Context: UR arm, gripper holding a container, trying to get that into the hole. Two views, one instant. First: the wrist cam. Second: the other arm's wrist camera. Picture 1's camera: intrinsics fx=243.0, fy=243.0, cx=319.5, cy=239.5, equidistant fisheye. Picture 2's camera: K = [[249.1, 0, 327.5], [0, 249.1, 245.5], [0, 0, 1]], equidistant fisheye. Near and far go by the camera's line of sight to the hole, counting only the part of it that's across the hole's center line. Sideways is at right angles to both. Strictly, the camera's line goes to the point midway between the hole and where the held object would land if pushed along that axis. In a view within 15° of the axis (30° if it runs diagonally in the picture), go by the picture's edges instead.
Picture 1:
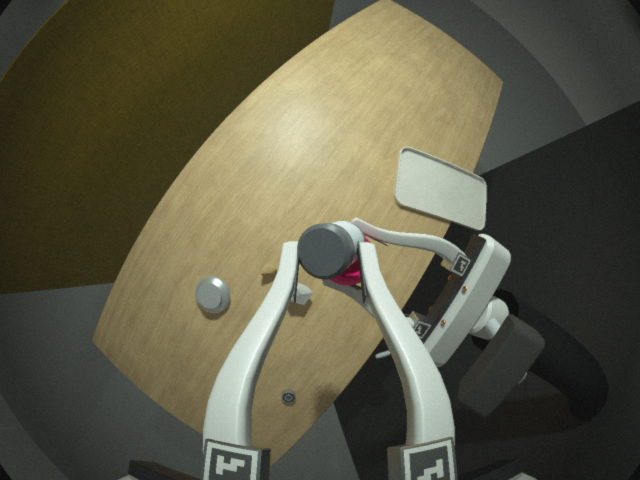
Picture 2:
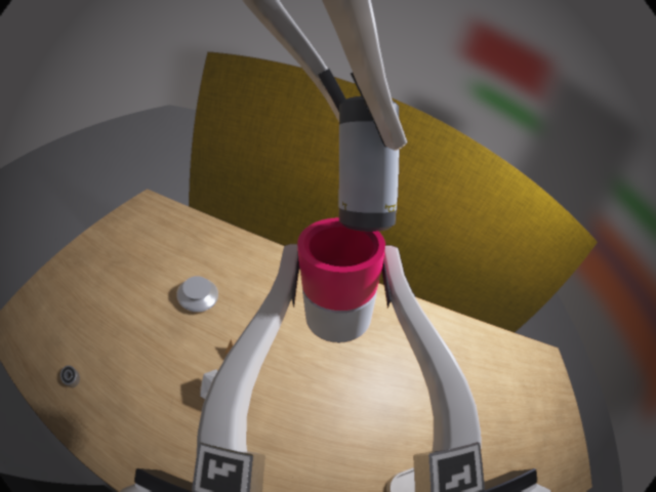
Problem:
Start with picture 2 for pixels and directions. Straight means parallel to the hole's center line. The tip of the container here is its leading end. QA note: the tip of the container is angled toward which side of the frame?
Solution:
Right
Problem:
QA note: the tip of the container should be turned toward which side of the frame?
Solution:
Left
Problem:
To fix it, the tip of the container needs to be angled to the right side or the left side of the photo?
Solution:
It needs to be angled to the left side.
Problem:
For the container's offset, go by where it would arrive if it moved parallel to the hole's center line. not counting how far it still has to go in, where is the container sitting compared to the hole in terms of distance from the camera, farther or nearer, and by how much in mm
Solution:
farther, 8 mm
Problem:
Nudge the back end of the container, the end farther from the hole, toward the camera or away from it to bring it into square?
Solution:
Toward the camera
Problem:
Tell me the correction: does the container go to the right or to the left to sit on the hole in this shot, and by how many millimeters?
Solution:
To the left, 10 millimeters
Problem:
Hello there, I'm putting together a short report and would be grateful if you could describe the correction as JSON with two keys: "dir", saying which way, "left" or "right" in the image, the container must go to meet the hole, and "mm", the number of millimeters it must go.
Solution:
{"dir": "left", "mm": 10}
